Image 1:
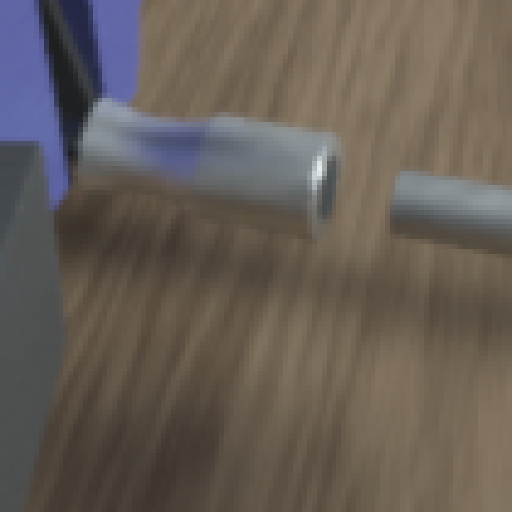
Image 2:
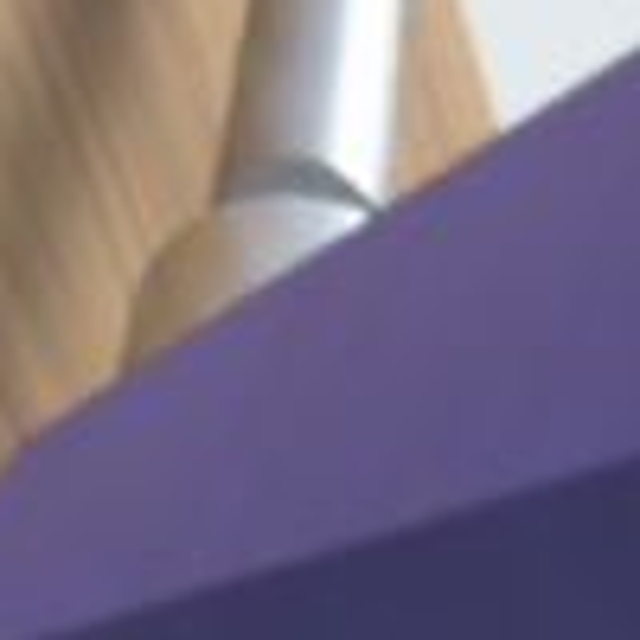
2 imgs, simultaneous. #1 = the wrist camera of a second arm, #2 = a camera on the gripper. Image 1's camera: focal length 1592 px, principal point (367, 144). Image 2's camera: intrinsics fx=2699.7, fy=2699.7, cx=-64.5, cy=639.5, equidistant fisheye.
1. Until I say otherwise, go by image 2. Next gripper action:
It's lined up and straight, so push it straight on.
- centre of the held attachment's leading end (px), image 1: (328, 187)
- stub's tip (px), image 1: (397, 202)
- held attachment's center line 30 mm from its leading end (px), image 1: (81, 143)
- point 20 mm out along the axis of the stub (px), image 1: (228, 172)
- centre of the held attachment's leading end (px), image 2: (287, 333)
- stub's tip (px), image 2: (293, 236)
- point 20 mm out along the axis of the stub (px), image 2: (257, 506)
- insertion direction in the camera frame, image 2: [0.17, -0.60, 0.78]
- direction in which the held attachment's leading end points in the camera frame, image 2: [0.17, -0.60, 0.78]
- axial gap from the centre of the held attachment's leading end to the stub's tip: 8.1 mm
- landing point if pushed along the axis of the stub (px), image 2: (300, 234)
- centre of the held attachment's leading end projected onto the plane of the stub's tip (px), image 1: (397, 200)
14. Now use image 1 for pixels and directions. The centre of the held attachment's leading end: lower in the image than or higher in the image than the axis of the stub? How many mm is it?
higher, 0.2 mm
